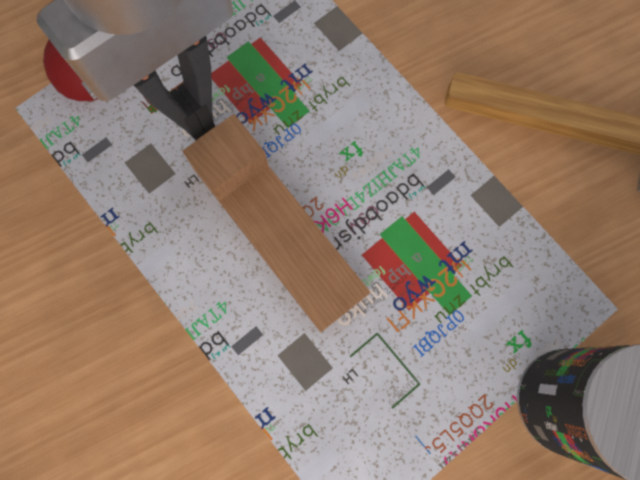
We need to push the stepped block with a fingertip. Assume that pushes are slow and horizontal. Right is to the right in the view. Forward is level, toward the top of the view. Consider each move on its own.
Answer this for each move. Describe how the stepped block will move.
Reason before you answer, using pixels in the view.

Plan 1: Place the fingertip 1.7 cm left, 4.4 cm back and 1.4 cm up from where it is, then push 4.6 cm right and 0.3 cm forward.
Center of mass: (263, 207)
Path: (166, 174) to (232, 170)
Looking along the push, its line passes 2.1 cm left of the center of mass.
Pushing on the left turns it clockwise.
Answer: It slides, and turns clockwise by about 20° (seen from above).

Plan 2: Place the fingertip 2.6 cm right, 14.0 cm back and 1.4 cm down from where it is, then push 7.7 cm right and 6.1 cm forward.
Center of mass: (263, 207)
Path: (228, 313) to (336, 230)
Looking along the push, its line passes 4.7 cm right of the center of mass.
Pushing on the right turns it counterclockwise.
Answer: It slides, and turns counterclockwise by about 45° (seen from above).

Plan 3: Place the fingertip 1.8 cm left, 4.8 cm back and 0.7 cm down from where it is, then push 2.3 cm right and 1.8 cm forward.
Center of mass: (263, 207)
Path: (171, 187) to (203, 164)
Looking along the push, its line passes 5.2 cm left of the center of mass.
Pushing on the left turns it clockwise.
Answer: It slides, and turns clockwise by about 15° (seen from above).

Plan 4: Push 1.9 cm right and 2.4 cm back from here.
Center of mass: (263, 207)
Path: (197, 122) to (221, 153)
The line of the push goes through the center of mass.
That leaves almost no lever to turn it.
Answer: It slides along with almost no turn.

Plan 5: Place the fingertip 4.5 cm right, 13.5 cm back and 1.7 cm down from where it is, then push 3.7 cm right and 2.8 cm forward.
Center of mass: (263, 207)
Path: (255, 307) to (307, 268)
Looking along the push, its line passes 5.6 cm right of the center of mass.
Pushing on the right turns it counterclockwise.
Answer: It slides, and turns counterclockwise by about 20° (seen from above).

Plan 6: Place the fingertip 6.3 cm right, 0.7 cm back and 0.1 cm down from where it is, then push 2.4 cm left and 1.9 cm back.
Center of mass: (263, 207)
Path: (282, 132) to (249, 157)
Looking along the push, its line passes 3.3 cm right of the center of mass.
Pushing on the right turns it counterclockwise.
Answer: It slides, and turns counterclockwise by about 10° (seen from above).

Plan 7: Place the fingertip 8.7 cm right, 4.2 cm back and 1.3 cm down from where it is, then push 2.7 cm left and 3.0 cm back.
Center of mass: (263, 207)
Path: (314, 182) to (278, 220)
Looking along the push, its line passes 1.5 cm left of the center of mass.
Pushing on the left turns it clockwise.
Answer: It slides, and turns clockwise by about 15° (seen from above).

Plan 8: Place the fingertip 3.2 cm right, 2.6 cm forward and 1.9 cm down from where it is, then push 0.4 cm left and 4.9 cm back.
Center of mass: (263, 207)
Path: (244, 101) to (237, 160)
Looking along the push, its line passes 2.4 cm right of the center of mass.
Pushing on the right turns it counterclockwise.
Answer: It slides, and turns counterclockwise by about 10° (seen from above).
